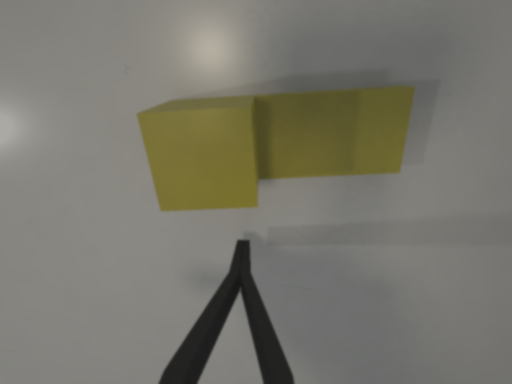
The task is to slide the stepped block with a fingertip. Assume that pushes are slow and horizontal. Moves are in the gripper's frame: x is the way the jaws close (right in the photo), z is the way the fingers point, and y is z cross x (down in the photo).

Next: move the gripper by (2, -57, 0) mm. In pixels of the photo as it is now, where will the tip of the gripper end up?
(247, 168)

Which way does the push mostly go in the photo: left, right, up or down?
up

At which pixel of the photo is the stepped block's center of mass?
(247, 144)

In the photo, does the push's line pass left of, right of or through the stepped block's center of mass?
Through it

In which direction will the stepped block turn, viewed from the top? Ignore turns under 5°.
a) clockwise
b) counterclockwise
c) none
c

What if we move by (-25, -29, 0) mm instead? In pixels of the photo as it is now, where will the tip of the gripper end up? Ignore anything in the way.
(202, 209)

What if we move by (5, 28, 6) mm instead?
(250, 276)

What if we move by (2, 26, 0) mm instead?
(246, 279)
